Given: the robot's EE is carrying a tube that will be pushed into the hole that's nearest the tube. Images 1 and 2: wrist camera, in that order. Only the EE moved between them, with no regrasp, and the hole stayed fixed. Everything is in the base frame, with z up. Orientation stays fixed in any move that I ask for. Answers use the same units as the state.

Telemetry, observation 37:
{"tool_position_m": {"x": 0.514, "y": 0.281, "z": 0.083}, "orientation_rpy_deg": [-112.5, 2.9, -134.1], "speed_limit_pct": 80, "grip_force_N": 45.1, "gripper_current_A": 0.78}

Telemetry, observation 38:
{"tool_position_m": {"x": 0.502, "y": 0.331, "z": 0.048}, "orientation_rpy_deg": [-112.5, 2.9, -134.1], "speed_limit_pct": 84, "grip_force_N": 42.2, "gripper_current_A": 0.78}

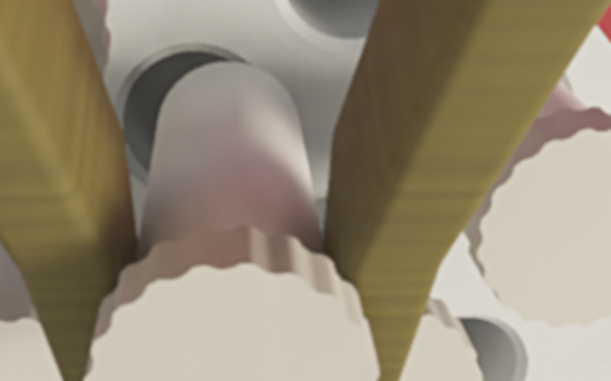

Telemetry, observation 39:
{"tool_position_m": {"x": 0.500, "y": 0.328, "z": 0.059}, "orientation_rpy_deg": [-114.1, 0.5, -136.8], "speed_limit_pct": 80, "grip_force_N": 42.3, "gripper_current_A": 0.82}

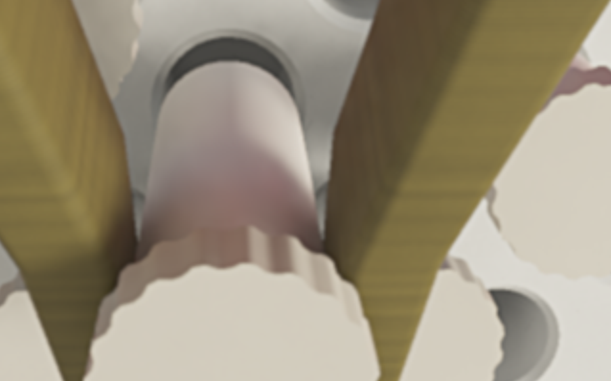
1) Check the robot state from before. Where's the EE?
{"x": 0.500, "y": 0.328, "z": 0.059}
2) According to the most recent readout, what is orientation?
[-114.1, 0.5, -136.8]
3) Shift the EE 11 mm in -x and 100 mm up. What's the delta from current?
{"x": -0.011, "y": 0.000, "z": 0.100}
